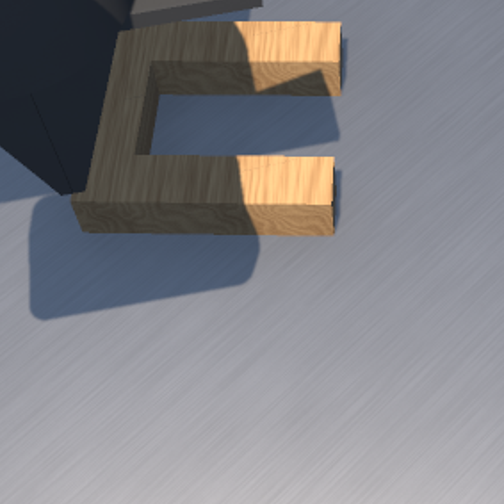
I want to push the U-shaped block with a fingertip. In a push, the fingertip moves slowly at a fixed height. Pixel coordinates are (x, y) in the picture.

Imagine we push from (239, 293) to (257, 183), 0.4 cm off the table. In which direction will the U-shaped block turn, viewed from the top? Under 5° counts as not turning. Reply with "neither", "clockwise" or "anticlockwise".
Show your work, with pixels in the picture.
In the picture, it goes mostly up.
The center of mass is at (198, 123). Projected to the push's height, it's at (200, 133).
The push's line passes right of the center of mass.
Pushing up, right of the center of mass, turns it counterclockwise.
Answer: anticlockwise
